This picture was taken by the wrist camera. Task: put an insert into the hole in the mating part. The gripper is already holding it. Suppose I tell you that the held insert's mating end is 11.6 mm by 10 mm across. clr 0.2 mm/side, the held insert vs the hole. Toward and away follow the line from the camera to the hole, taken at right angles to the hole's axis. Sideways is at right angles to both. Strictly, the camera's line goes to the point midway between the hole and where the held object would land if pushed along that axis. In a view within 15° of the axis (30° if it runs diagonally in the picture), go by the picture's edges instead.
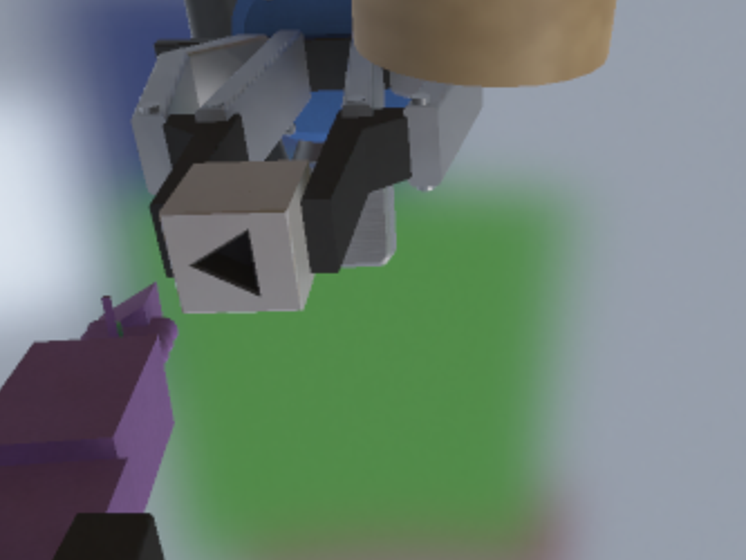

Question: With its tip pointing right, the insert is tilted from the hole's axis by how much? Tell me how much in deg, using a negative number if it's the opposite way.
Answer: -3
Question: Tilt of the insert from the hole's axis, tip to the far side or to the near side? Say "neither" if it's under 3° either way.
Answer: far side
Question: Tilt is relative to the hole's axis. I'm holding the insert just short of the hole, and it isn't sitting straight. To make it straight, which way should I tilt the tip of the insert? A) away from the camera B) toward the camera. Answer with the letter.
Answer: B
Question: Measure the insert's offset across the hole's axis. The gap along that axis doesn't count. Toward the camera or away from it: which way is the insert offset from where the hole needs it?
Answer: Away
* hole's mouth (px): (232, 264)
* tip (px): (142, 312)
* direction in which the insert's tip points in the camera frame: [-0.12, -0.44, 0.89]
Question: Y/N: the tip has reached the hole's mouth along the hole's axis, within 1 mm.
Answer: no
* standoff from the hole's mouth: 14.5 mm
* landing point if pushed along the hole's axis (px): (167, 272)
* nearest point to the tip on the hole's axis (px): (213, 304)
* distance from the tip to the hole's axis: 12.3 mm
